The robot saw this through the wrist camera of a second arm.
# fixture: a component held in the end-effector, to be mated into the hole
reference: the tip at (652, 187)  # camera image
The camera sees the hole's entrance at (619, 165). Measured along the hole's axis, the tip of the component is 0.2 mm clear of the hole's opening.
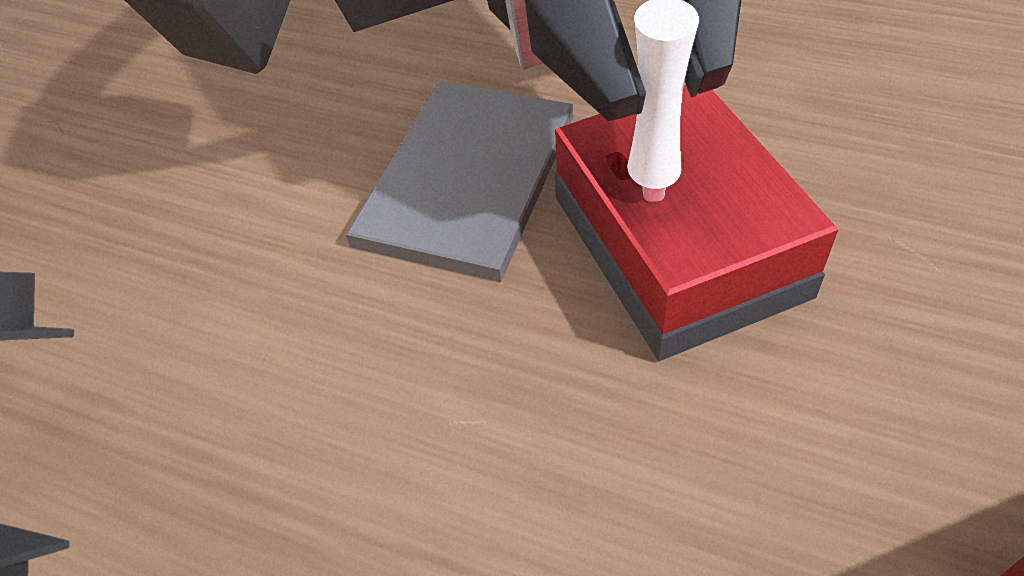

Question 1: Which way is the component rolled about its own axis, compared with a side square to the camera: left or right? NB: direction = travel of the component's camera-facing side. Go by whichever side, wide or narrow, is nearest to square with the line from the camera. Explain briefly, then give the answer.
Across its tip, its midline runs from (642, 188) to (662, 187)
Square to the camera, that would run from (642, 186) to (662, 188)
So it's rolled about 9° right
Final answer: right
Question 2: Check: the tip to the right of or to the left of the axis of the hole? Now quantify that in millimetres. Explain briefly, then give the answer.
Tip at (652, 187), hole at (619, 165)
Gap along the axis ≈ 0.2 mm
Pushed straight in, it lands at (652, 188)
Its miss has a component of 34.1 px right
Scale that way ≈ 3.97 px/mm
Offset = 34.1 / 3.97 = 8.6 mm
Final answer: right, 8.6 mm
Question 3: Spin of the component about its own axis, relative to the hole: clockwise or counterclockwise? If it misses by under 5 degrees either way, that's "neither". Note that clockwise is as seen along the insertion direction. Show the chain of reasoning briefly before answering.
Across its tip, its midline runs from (642, 188) to (662, 187)
Matched to the hole, that would run from (643, 190) to (661, 184)
So it's rolled about 23° clockwise
Final answer: clockwise
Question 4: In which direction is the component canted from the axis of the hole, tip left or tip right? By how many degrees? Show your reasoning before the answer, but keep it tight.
Tip at (652, 187)
30 mm back along its center line: (660, 92)
If it were straight, that would be at (661, 92)
The difference has a component of 1.0 px left
At about 4.57 px/mm, that's 1.0 / 4.57 = 0.2 mm
Its top leans asin(0.2 / 30) = 0° that way
Final answer: 0 degrees
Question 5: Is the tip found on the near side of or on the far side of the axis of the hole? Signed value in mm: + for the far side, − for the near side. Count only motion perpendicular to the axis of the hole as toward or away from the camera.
-7.3
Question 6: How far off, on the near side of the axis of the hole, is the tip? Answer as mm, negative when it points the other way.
7.3
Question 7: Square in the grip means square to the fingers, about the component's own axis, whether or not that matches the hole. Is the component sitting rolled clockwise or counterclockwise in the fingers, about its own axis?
clockwise
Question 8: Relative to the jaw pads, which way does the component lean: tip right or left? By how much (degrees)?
left, 7 degrees
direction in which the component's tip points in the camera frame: [0.08, 0.61, 0.79]
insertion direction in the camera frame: [0.07, 0.61, 0.79]
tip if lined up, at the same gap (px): (619, 165)
